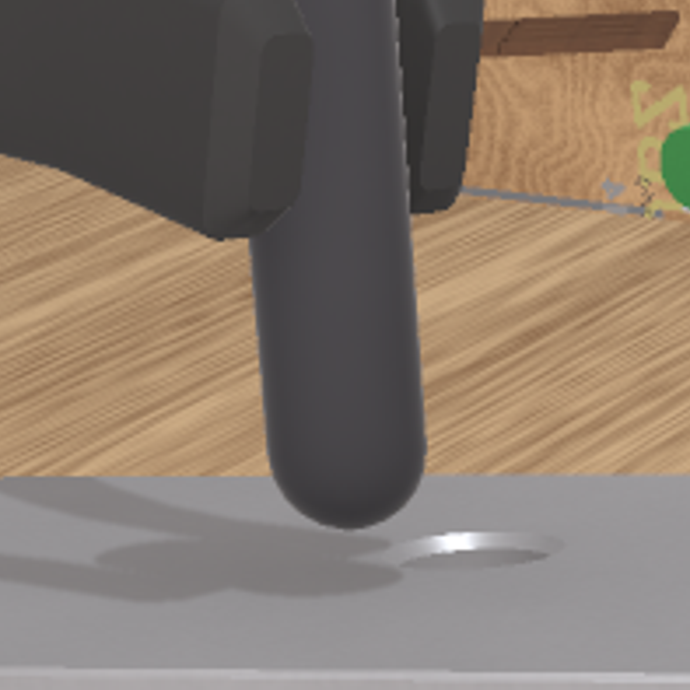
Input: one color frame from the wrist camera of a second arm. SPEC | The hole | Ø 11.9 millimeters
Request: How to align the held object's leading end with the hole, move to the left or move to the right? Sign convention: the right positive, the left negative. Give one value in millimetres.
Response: 9

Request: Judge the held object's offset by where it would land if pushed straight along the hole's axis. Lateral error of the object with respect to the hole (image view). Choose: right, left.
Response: Left

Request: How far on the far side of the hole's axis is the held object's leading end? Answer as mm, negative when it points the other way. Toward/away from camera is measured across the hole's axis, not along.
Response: -10

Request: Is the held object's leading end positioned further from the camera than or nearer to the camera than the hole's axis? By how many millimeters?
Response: 10 mm nearer
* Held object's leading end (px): (353,527)
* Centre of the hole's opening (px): (473,550)
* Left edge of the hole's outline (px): (395,555)
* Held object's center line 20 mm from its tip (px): (330,242)
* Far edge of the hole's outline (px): (471,535)
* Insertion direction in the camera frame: [0.04, 0.95, 0.31]
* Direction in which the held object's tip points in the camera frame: [0.03, 0.95, 0.30]
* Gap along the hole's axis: 4 mm
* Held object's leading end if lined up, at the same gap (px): (469,494)
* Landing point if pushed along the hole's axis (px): (358,585)
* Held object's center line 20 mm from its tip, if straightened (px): (328,242)
